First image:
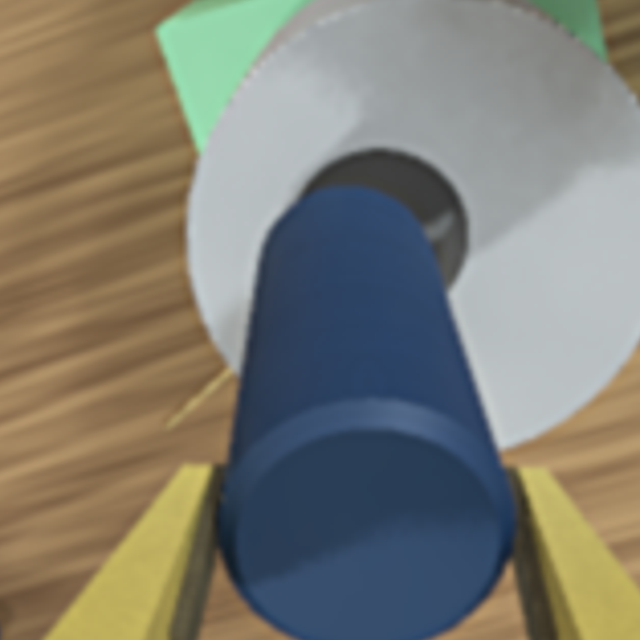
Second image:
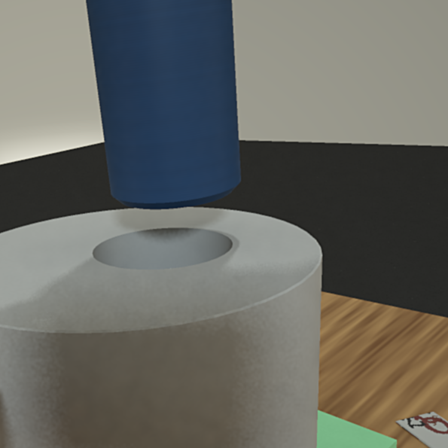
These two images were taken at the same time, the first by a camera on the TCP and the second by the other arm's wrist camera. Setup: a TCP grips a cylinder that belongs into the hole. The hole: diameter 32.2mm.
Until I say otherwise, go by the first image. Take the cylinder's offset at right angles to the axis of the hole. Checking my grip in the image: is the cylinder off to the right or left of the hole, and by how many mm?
Left, 5.5 mm
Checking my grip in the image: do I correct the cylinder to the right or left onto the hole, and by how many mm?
Right, 5.5 mm
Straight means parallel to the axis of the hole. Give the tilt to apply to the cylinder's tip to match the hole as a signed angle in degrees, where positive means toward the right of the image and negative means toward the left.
+2.8°
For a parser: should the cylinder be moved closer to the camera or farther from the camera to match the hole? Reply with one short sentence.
It should be moved closer to the camera.
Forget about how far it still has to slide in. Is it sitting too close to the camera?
No
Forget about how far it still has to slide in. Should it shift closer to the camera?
Yes
